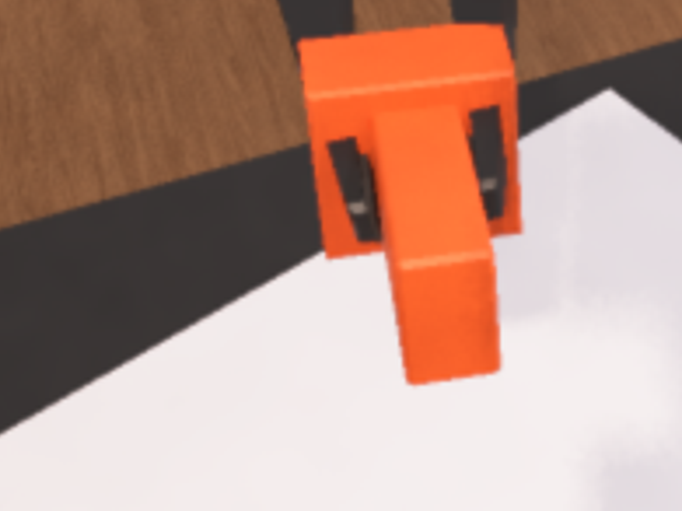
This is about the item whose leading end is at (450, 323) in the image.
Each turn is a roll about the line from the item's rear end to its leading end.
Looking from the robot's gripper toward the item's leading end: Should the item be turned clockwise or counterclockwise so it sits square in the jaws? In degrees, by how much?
6 degrees clockwise

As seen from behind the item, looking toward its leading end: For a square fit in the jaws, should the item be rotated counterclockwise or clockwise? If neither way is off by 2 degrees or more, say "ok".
clockwise

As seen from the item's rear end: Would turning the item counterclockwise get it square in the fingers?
no

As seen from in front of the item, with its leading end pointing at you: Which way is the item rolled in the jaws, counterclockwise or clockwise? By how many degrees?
6 degrees clockwise
